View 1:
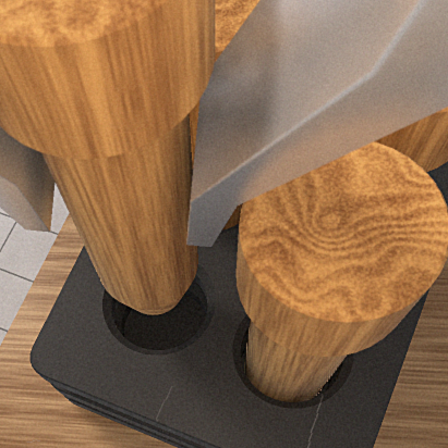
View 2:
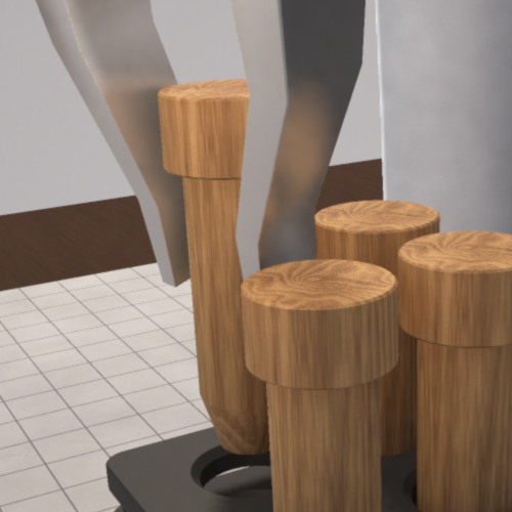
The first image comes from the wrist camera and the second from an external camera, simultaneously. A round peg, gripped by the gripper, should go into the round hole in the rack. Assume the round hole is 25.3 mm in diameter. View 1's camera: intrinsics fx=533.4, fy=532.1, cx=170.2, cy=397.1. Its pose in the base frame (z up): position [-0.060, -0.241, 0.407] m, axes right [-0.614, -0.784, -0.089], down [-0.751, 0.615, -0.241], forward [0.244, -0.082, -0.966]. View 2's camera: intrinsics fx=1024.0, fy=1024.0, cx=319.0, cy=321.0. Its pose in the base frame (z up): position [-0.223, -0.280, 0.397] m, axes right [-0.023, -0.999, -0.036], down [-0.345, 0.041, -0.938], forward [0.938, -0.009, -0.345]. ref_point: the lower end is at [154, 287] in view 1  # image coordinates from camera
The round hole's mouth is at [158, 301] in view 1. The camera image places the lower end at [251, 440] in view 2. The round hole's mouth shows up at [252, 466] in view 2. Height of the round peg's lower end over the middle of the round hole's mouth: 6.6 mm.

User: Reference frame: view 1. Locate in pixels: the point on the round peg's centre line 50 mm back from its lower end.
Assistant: [118, 146]
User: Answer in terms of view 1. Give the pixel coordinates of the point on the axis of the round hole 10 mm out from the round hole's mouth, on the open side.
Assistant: [153, 283]
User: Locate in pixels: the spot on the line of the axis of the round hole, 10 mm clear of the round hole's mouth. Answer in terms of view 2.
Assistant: [249, 428]
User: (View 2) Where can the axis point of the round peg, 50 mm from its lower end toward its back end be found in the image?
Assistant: [238, 236]
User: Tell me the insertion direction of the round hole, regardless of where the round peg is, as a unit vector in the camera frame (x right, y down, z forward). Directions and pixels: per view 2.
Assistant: [0.04, 0.94, 0.35]
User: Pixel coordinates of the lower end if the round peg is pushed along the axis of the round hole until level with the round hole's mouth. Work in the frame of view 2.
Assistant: [252, 465]
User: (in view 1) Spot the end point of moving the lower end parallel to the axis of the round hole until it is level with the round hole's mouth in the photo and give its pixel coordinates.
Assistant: [157, 299]
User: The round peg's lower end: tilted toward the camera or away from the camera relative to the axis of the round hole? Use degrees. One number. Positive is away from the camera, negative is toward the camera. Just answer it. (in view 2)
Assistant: 0
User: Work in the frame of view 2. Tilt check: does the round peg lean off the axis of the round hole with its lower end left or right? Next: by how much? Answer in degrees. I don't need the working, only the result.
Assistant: 0°
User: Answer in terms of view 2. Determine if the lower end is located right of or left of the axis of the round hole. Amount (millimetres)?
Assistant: Right, 0.2 mm
